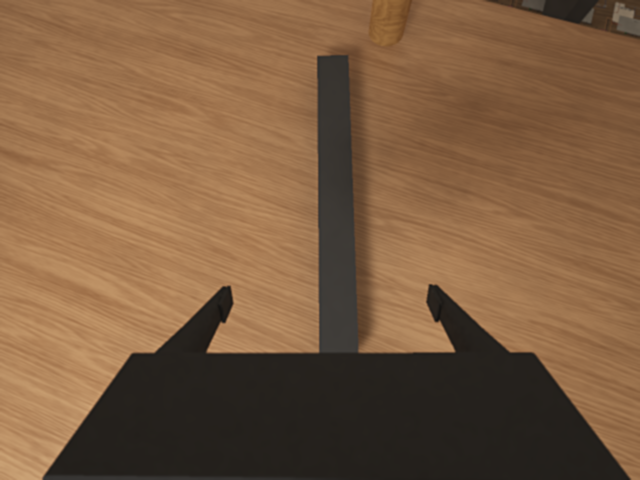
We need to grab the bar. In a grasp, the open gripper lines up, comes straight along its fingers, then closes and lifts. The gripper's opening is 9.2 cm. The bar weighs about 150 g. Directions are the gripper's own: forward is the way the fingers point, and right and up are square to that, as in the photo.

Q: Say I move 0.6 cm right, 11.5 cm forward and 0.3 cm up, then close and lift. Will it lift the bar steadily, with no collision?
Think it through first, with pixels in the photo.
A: Open fingertips: [278, 205] and [395, 203]
Their height above the table: 2.8 cm
Way in: clear.
Between the pads: nothing. They close 0.3 cm short of it.
Answer: No.

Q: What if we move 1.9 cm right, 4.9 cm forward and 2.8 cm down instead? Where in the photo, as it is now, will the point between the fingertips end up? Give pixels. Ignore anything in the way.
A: [358, 284]

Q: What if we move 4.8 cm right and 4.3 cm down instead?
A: [420, 360]

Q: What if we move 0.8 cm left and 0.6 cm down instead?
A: [311, 304]

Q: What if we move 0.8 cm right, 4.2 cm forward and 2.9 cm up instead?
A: [342, 205]

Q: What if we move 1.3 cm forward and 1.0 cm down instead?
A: [329, 294]

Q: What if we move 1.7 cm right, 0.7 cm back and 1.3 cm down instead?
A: [366, 325]

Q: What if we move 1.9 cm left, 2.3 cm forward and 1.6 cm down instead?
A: [295, 293]
